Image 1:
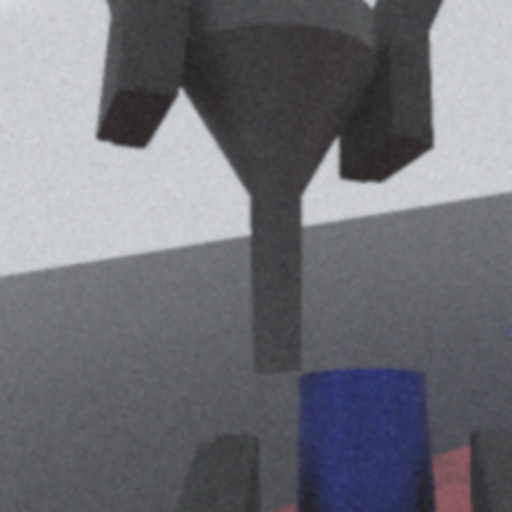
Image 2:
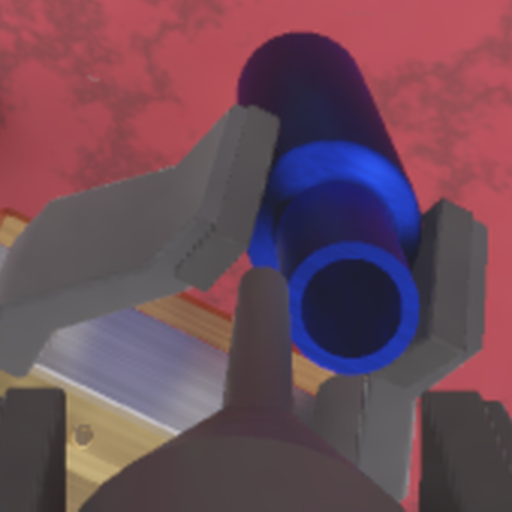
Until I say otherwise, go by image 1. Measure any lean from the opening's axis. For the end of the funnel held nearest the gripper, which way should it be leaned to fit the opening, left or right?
right
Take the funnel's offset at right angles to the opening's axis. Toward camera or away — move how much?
3 mm away from the camera.
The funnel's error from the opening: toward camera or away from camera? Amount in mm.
Toward camera, 3 mm.
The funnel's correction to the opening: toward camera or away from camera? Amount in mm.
Away from camera, 3 mm.
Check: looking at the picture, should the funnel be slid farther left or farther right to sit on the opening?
Farther right
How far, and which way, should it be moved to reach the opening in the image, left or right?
14 mm right
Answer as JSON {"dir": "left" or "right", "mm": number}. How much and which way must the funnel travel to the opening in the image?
{"dir": "right", "mm": 14}
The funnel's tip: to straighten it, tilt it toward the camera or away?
Toward, by 5°.
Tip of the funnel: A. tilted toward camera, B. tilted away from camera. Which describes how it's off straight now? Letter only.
B
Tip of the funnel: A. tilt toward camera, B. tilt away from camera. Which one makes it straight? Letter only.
A
